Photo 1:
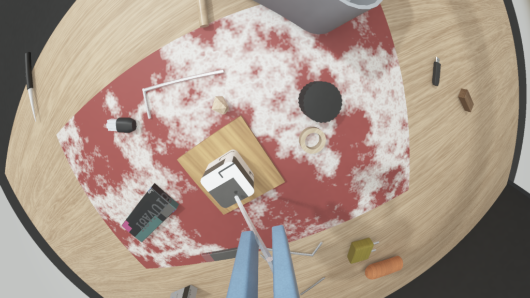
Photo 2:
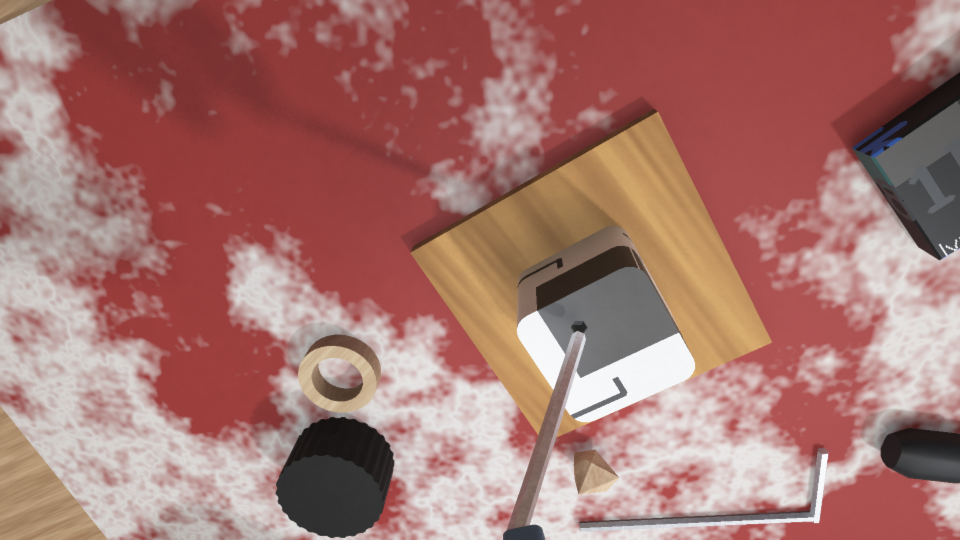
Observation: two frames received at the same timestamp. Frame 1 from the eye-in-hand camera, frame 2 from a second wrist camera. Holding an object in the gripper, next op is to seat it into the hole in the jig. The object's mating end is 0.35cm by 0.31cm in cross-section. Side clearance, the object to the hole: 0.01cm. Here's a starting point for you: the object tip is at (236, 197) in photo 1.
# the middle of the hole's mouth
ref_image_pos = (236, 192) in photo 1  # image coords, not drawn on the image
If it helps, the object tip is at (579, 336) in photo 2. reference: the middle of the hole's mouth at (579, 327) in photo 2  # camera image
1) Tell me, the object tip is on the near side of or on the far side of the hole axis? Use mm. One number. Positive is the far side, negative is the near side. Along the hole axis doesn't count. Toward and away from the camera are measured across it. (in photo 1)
0.8
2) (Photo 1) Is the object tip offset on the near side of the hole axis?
no
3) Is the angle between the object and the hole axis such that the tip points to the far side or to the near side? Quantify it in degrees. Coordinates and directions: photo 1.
far side, 12.9°
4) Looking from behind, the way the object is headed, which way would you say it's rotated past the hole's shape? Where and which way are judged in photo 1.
Clockwise.
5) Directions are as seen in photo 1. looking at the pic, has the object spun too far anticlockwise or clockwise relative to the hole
clockwise
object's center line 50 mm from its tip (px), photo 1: (252, 227)
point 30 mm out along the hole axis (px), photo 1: (233, 214)
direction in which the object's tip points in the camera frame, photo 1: [-0.32, -0.15, 0.93]
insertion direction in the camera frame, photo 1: [-0.06, -0.34, 0.94]
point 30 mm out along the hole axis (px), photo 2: (592, 398)
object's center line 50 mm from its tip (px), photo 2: (523, 510)
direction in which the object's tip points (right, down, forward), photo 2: [0.32, -0.54, 0.78]
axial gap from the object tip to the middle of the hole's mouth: 5.9 mm
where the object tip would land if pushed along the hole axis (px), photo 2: (577, 324)
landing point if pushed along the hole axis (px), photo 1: (236, 193)
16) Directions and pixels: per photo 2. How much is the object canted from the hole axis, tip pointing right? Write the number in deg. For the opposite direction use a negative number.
17.5
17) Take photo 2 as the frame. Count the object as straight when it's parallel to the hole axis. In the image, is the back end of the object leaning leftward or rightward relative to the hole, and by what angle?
Leftward, 17.5°
